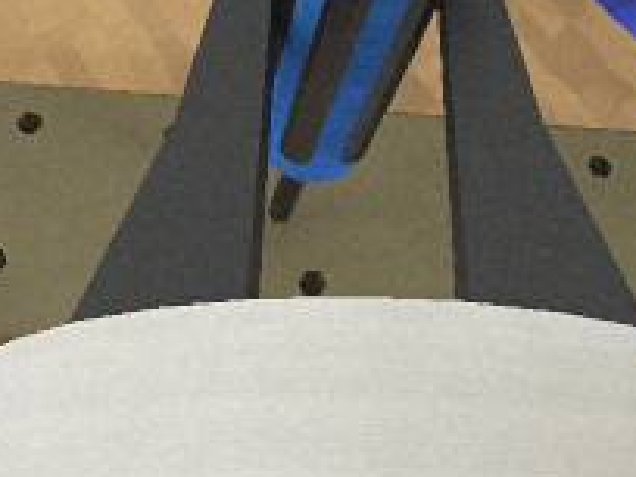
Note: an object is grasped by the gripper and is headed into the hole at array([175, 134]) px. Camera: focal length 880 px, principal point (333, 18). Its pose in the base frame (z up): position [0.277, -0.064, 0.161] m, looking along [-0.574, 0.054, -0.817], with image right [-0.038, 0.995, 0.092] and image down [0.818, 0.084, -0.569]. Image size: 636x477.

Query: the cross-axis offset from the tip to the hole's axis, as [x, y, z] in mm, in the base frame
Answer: [-17.1, -23.7, 0.0]

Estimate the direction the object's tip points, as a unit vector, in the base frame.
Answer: [0.02, -0.10, -0.99]

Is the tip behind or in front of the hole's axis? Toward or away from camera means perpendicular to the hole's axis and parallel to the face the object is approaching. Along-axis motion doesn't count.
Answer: in front

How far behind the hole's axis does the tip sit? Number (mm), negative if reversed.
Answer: -20

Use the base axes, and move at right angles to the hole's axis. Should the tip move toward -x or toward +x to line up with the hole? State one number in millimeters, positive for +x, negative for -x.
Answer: -17

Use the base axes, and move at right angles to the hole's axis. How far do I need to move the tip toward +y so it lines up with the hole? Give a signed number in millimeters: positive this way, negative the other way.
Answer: -24

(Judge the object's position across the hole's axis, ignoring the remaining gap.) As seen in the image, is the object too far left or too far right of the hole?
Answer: Too far right

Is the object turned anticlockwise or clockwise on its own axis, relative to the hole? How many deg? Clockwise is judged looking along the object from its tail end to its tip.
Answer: Hard to tell from this view: somewhere between 9° clockwise and 27° anticlockwise. A closer look or another angle would help.

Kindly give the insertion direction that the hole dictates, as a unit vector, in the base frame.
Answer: [0.00, 0.00, -1.00]

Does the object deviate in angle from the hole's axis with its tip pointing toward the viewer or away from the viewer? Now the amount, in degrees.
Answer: 0°
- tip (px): (279, 213)
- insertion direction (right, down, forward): [-0.09, 0.57, 0.82]
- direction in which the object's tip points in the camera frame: [-0.19, 0.57, 0.80]
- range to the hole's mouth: 19.5 cm
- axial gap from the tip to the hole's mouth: 2 mm
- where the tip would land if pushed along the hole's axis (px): (279, 216)
